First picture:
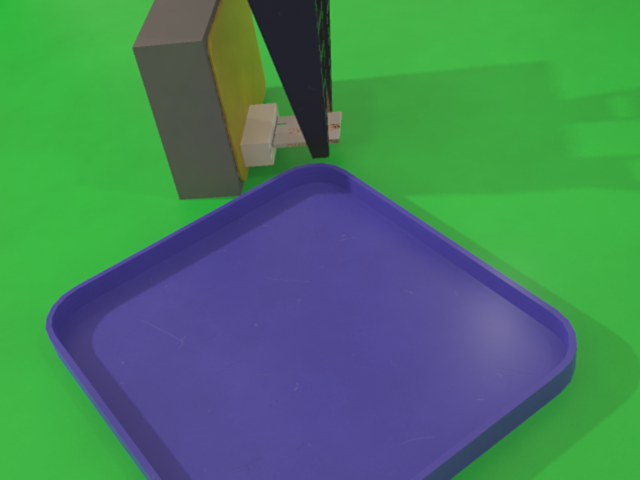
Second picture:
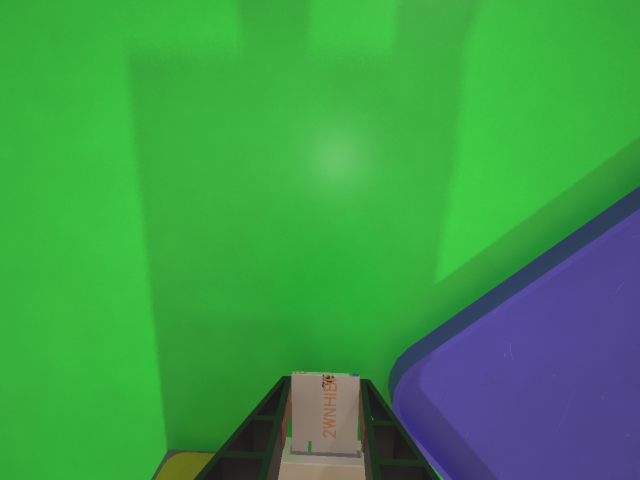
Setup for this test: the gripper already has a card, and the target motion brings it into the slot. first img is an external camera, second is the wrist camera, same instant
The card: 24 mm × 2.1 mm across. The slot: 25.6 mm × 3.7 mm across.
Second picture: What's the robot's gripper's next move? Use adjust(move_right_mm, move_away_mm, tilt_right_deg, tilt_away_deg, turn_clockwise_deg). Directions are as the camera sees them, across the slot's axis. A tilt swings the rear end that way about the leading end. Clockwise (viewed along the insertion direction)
adjust(0.6, 0.1, 0, 0, 0)
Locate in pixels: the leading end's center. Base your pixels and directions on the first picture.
(275, 132)
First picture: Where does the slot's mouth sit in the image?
(275, 133)
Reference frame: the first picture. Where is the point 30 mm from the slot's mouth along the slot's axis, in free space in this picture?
(335, 128)
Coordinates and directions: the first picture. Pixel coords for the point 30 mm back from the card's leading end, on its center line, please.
(336, 127)
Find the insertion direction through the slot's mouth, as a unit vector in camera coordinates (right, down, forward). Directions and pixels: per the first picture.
[-0.99, 0.06, 0.14]
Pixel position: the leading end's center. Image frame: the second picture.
(324, 450)
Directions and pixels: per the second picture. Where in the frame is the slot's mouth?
(325, 450)
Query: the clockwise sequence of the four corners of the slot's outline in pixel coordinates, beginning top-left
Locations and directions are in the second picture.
(292, 445), (359, 448), (360, 456), (291, 453)
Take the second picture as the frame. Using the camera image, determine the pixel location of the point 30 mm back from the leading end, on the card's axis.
(325, 378)
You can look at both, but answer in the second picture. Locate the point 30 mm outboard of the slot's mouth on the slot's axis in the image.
(327, 379)
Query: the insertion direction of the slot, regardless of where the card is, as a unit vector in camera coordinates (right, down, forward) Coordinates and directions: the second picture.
[-0.02, 0.98, 0.22]
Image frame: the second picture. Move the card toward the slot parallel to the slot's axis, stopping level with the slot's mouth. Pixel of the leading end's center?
(324, 451)
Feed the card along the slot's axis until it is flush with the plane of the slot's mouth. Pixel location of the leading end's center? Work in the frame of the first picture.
(275, 132)
